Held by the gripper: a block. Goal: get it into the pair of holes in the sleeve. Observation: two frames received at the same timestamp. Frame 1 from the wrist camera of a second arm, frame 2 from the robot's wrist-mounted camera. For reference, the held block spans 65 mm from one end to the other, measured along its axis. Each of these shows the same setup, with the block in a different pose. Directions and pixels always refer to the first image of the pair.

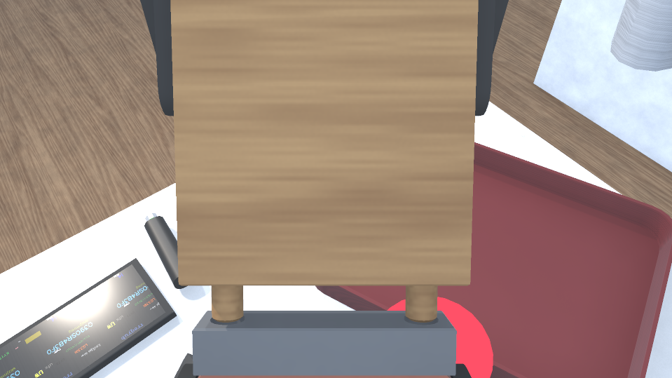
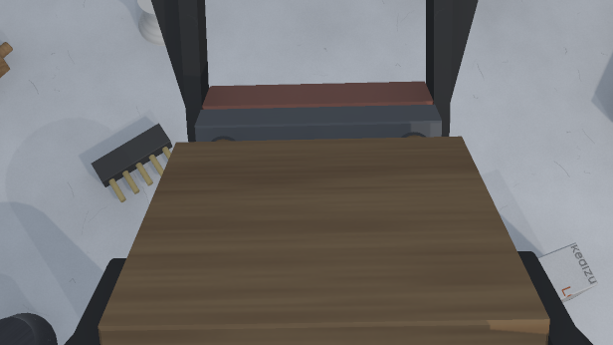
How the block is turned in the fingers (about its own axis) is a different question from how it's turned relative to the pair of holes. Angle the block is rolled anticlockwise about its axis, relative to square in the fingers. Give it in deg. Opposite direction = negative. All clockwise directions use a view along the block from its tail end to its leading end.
0.0
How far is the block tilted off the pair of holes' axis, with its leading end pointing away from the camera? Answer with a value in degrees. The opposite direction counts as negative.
0.0
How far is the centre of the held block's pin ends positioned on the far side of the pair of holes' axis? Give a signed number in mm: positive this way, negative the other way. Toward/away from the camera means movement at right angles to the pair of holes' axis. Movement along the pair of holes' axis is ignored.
0.0
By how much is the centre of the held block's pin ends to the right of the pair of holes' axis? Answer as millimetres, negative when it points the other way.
0.0
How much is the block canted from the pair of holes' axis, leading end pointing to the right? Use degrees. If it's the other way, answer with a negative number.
0.0
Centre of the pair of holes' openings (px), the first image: [324, 319]
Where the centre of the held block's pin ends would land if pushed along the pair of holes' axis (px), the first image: [324, 319]

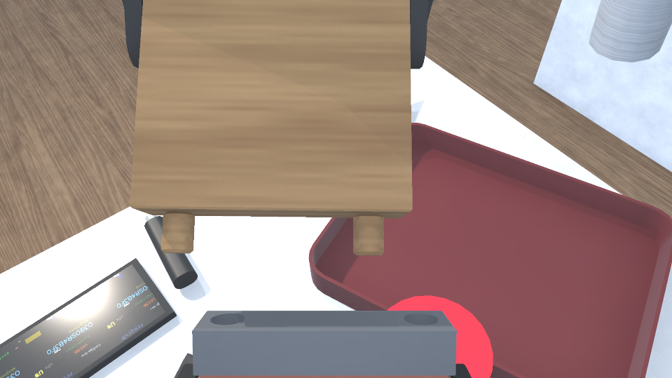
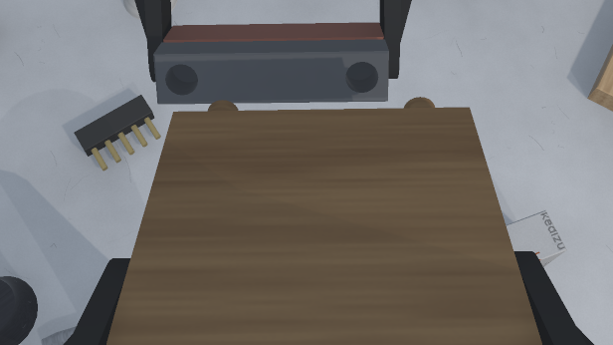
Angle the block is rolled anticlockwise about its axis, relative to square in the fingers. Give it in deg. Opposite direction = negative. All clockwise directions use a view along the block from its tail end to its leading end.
0.1
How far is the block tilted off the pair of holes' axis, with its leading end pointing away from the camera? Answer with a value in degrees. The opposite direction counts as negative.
-13.7
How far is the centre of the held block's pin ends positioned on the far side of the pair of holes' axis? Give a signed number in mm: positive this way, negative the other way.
2.9
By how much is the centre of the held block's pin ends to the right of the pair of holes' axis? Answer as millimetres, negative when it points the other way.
-10.7
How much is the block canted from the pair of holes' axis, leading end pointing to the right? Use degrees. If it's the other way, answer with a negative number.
-1.4
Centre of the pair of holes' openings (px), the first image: [324, 319]
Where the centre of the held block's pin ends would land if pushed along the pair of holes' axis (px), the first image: [273, 315]

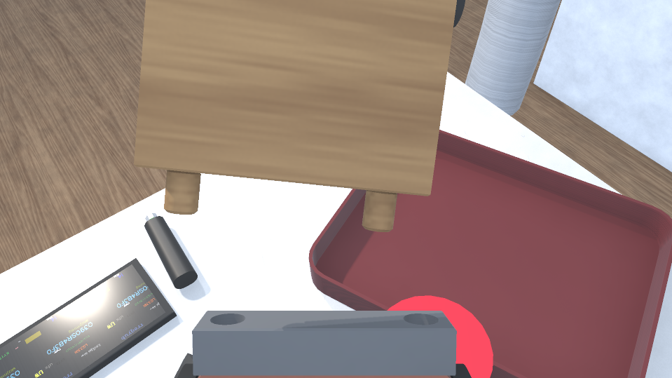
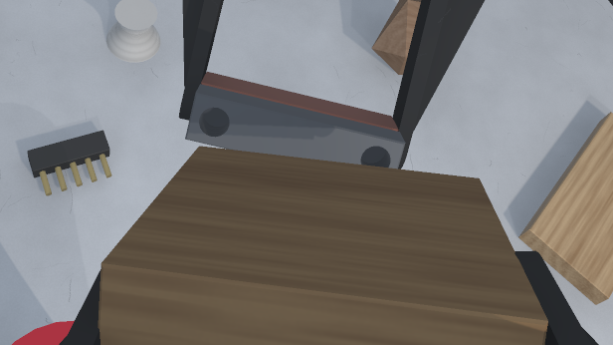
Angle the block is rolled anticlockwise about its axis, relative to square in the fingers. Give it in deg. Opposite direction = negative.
-6.8
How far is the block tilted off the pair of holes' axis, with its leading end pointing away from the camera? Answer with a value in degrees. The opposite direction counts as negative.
0.8
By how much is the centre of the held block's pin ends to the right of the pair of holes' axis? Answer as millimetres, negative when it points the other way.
-8.7
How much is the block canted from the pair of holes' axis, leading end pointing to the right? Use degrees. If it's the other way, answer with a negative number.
-6.4
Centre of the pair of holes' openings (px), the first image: [324, 319]
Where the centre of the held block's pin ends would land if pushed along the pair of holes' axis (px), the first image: [282, 319]

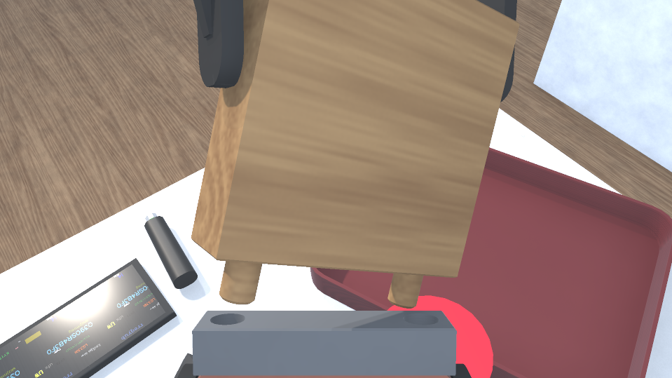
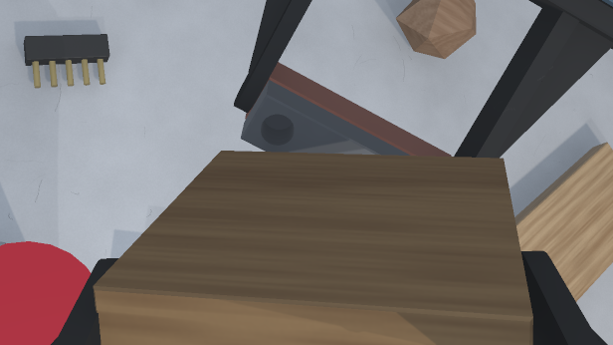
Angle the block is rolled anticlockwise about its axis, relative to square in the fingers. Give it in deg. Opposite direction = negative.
1.0
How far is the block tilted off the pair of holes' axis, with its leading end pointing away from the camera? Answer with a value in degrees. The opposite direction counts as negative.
-0.5
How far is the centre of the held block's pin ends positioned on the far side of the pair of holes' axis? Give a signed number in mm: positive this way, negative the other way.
-2.9
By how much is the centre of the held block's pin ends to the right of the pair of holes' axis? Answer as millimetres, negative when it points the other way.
0.7
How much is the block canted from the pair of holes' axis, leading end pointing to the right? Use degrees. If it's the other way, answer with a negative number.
-12.4
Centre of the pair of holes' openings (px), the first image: [324, 319]
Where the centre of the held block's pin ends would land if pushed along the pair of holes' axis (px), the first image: [327, 323]

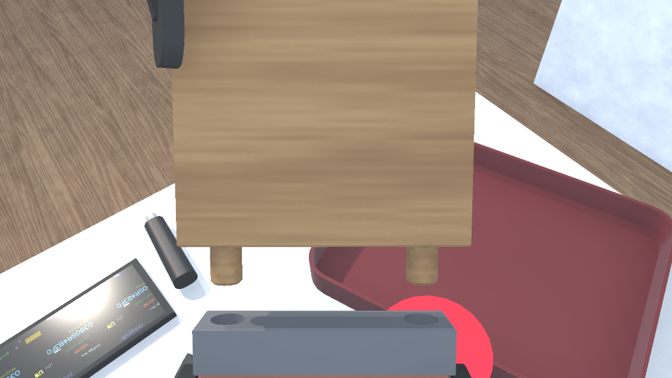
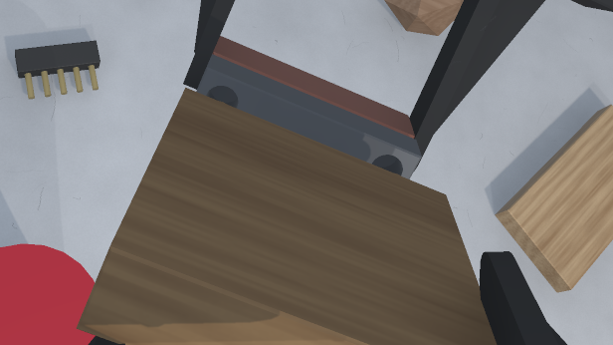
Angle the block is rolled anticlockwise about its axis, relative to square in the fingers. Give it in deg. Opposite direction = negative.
-25.5
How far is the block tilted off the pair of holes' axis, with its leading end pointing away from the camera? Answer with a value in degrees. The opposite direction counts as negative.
0.0
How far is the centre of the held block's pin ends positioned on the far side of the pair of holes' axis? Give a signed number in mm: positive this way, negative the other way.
-0.2
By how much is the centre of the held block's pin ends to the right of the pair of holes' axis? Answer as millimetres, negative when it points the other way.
-0.1
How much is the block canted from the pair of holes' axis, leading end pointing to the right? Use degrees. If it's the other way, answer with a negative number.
0.1
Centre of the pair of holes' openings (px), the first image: [324, 319]
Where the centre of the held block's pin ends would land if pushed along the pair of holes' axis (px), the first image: [324, 319]
